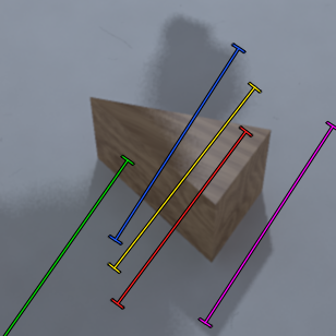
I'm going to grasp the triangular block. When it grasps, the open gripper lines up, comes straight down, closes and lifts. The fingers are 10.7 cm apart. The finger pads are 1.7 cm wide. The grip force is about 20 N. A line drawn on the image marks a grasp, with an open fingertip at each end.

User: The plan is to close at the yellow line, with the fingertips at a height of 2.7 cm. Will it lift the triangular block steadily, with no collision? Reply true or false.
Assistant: true
